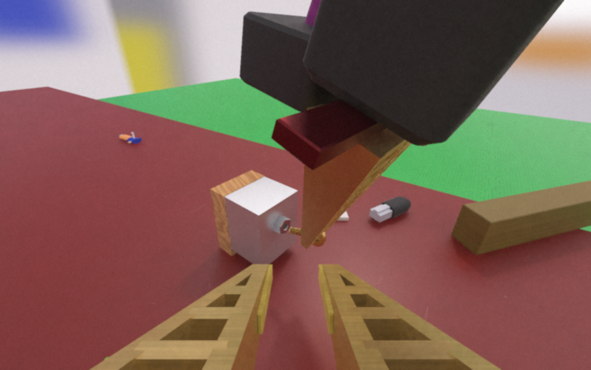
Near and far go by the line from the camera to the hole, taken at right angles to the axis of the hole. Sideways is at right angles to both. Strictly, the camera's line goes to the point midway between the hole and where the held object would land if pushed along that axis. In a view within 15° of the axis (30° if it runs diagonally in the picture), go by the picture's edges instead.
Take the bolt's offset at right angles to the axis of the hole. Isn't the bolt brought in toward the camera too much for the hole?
Yes
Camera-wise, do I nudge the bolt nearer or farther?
farther
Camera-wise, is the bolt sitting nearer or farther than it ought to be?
nearer
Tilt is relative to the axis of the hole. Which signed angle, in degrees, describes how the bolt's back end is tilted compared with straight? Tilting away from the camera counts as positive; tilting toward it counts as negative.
-14.8°
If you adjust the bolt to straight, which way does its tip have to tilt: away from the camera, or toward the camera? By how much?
Toward the camera, 14.8 degrees
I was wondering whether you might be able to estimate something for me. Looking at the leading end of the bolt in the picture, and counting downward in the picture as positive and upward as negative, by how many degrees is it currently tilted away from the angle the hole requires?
+12.5°
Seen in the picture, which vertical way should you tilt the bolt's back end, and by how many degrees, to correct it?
Down, 12.5°
